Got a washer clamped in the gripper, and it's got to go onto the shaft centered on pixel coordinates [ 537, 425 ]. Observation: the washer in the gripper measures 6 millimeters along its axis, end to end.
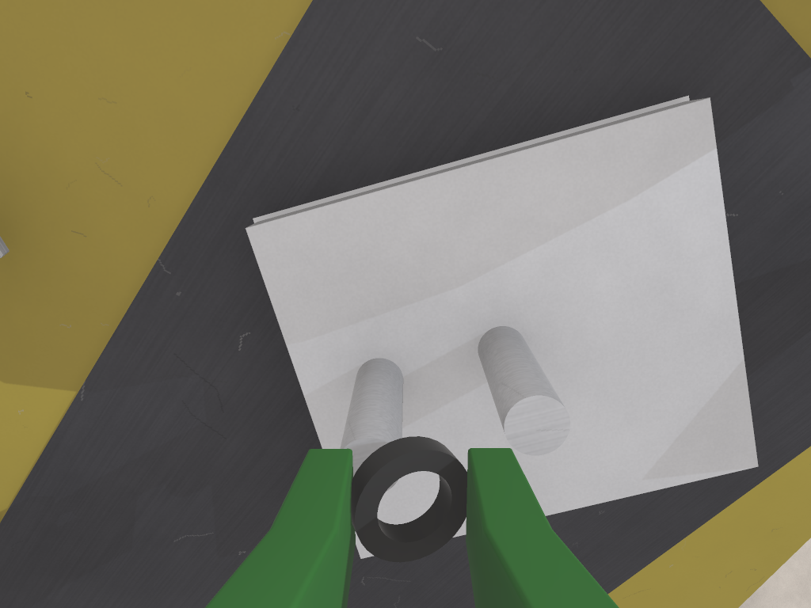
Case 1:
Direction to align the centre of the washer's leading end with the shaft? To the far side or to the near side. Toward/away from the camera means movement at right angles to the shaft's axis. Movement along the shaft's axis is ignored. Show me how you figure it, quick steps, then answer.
Leading end at (404, 490), shaft at (537, 425)
Gap along the axis ≈ 5.7 mm
Pushed straight on, it lands at (404, 474)
Its miss has a component of 23.6 px to the far side
Scale that way ≈ 4.45 px/mm
Offset = 23.6 / 4.45 = 5.3 mm
Answer: near side
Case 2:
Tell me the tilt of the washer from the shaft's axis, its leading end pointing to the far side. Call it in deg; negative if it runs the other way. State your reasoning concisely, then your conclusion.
If it were straight, the washer would be seen about 33° from end-on
It's seen about 39° from end-on
Its tail end leans 39 - 33 = 6° to the far side, so its leading end points to the near side
Answer: -6
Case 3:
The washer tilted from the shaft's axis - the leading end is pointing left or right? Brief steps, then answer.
Leading end at (404, 490)
10 mm back along its center line: (424, 520)
If it were straight, that would be at (404, 522)
The difference has a component of 19.2 px right
At about 5.57 px/mm, that's 19.2 / 5.57 = 3.4 mm
Its tail end leans asin(3.4 / 10) = 20° that way, so its leading end points left
Answer: left
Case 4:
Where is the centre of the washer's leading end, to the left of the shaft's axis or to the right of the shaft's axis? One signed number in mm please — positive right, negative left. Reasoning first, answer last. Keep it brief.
Leading end at (404, 490), shaft at (537, 425)
Gap along the axis ≈ 5.7 mm
Pushed straight on, it lands at (404, 474)
Its miss has a component of 139.2 px left
Scale that way ≈ 4.97 px/mm
Offset = 139.2 / 4.97 = 28.0 mm
Answer: -28.0
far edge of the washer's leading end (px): (415, 538)
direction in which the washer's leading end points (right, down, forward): [-0.35, -0.25, 0.90]
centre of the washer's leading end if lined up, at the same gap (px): (543, 440)
